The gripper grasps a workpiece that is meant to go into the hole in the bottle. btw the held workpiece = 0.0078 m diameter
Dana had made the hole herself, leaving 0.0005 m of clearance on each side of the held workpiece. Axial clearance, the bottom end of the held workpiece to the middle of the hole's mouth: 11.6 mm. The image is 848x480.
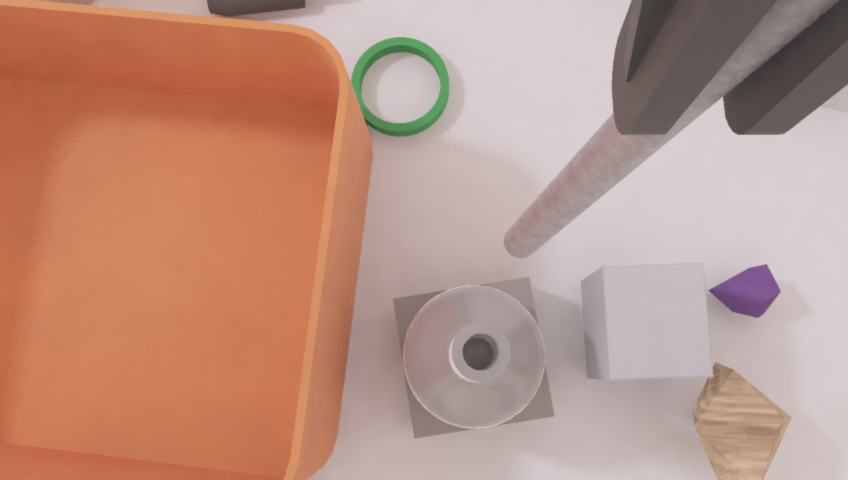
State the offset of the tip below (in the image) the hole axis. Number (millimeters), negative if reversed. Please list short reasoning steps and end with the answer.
Tip at [520, 241], hole at [480, 351]
Gap along the axis ≈ 11.6 mm
Pushed straight in, it lands at [516, 248]
Its miss has a component of 103.0 px toward the top of the picture
Scale that way ≈ 4.17 px/mm
Offset = 103.0 / 4.17 = 24.7 mm
Answer: -24.7
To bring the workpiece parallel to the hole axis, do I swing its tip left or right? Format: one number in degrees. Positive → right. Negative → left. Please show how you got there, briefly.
Tip at [520, 241]
50 mm back along its center line: [578, 186]
If it were straight, that would be at [544, 196]
The difference has a component of 34.4 px right
At about 5.98 px/mm, that's 34.4 / 5.98 = 5.8 mm
Its rear end leans asin(5.8 / 50) = 7° that way, so its tip points left
Answer: 7
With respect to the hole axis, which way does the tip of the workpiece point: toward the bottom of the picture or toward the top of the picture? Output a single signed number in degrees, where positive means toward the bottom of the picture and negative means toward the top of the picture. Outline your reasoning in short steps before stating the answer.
Tip at [520, 241]
50 mm back along its center line: [578, 186]
If it were straight, that would be at [544, 196]
The difference has a component of 10.7 px toward the top of the picture
At about 5.82 px/mm, that's 10.7 / 5.82 = 1.8 mm
Its rear end leans asin(1.8 / 50) = 2° that way, so its tip points toward the bottom of the picture
Answer: 2
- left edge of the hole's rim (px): [462, 351]
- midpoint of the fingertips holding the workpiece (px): [686, 102]
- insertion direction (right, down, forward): [0.04, 0.15, 0.99]
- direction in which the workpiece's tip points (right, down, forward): [-0.07, 0.19, 0.98]
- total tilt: 7°
